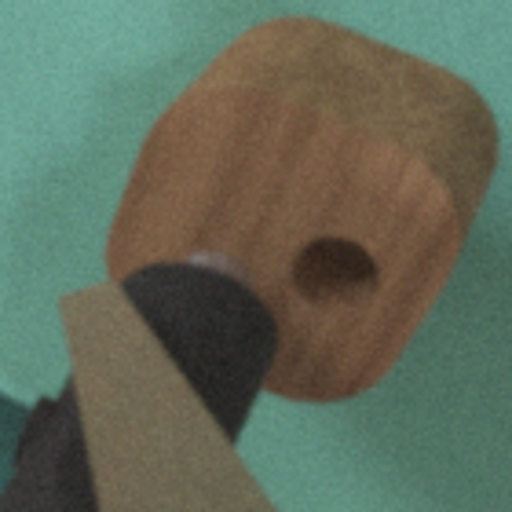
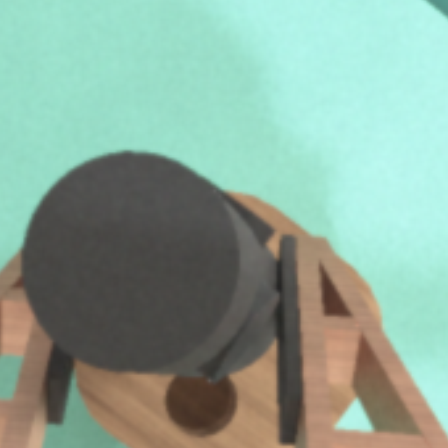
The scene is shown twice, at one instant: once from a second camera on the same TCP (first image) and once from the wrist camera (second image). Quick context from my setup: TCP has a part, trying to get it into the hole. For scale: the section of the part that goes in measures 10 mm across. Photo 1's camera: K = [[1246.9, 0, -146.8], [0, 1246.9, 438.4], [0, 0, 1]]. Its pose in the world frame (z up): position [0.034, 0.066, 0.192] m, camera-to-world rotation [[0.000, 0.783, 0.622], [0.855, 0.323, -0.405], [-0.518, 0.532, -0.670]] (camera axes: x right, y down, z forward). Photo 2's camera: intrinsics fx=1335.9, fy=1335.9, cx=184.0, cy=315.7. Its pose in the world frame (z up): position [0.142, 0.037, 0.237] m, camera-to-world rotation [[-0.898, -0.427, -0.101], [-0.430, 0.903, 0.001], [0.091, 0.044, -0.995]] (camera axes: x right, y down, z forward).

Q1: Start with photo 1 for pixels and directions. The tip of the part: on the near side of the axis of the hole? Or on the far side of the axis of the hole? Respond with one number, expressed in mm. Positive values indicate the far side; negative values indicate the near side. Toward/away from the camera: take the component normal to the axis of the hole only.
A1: 8.0

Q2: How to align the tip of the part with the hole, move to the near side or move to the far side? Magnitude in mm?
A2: Near side, 8.0 mm

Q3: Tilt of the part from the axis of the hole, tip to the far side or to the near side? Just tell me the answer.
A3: Near side

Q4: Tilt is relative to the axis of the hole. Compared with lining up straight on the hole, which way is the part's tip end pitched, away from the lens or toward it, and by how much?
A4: Toward the lens, 14°
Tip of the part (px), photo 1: (218, 279)
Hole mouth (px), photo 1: (334, 275)
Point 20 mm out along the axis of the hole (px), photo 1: (289, 352)
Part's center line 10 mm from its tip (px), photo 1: (191, 331)
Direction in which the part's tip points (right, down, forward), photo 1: [0.48, -0.73, 0.49]
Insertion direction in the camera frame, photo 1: [0.52, -0.53, 0.67]
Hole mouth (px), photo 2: (201, 400)
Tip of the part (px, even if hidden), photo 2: (217, 303)
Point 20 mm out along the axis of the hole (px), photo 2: (217, 417)
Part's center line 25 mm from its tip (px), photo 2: (190, 290)
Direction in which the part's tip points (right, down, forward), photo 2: [0.16, 0.05, 0.99]
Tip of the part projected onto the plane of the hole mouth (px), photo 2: (216, 302)
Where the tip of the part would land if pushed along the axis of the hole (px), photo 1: (221, 274)

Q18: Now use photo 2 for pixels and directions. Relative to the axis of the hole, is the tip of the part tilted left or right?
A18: Right

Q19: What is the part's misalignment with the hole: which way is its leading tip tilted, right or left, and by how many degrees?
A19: Right, 14 degrees
